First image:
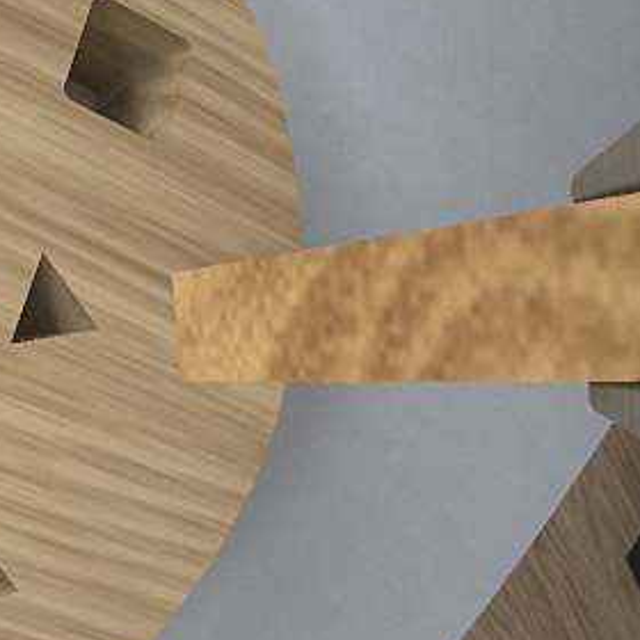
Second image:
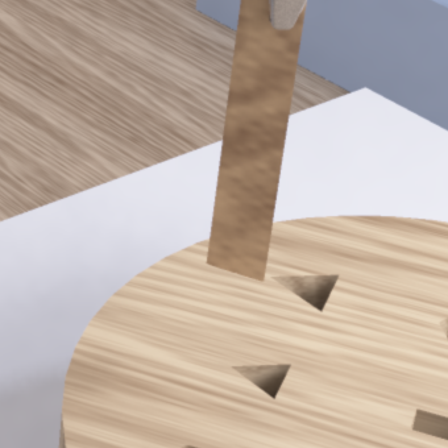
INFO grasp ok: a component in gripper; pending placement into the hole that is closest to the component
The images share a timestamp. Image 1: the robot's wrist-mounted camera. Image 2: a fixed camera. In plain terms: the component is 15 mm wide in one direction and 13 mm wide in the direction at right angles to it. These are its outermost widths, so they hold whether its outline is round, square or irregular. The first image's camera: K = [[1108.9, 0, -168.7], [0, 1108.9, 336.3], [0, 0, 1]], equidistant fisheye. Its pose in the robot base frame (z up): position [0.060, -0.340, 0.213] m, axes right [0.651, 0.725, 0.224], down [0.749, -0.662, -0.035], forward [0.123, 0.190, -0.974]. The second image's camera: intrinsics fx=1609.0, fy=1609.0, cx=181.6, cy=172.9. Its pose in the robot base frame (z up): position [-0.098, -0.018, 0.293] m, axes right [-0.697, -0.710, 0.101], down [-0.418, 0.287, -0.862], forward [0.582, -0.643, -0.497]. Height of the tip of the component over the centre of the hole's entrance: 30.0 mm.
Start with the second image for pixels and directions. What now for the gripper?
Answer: Turn the component 26° clockwise, as seen from its tail end. Shift the component 10.1 mm right and 2.3 mm toward the camera. Then slide it straight in.
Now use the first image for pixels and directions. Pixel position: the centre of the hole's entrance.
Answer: (51, 308)
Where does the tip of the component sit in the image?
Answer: (200, 325)
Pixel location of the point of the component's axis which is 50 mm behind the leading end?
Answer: (453, 303)
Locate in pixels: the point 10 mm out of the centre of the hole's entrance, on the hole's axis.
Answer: (78, 304)
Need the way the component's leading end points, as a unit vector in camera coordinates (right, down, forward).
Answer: [-0.22, 0.03, 0.97]
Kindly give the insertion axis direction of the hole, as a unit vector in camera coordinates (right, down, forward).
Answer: [-0.22, 0.03, 0.97]
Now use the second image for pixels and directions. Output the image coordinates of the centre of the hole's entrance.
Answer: (265, 376)
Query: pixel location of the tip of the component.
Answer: (241, 265)
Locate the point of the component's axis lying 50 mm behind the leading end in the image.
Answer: (267, 83)
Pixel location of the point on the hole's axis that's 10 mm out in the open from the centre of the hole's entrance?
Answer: (270, 344)
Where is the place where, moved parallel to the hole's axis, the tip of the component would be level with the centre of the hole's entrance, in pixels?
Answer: (226, 364)
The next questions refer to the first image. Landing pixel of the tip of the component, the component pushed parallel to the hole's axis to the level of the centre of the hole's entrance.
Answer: (104, 333)
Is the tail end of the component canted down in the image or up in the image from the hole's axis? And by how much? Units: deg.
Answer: 0°
